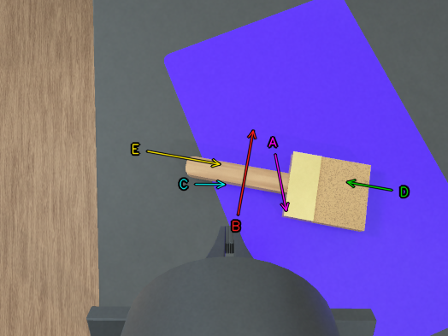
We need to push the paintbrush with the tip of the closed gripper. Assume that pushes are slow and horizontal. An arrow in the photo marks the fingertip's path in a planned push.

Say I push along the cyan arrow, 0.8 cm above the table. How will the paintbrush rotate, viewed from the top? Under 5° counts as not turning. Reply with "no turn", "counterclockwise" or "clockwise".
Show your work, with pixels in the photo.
The push goes from (195, 184) to (224, 184).
In the photo, it goes mostly right.
The center of mass is at (295, 185).
The push's line passes through the center of mass.
Pushing right, through the center of mass, slides it with almost no turn.
Answer: no turn
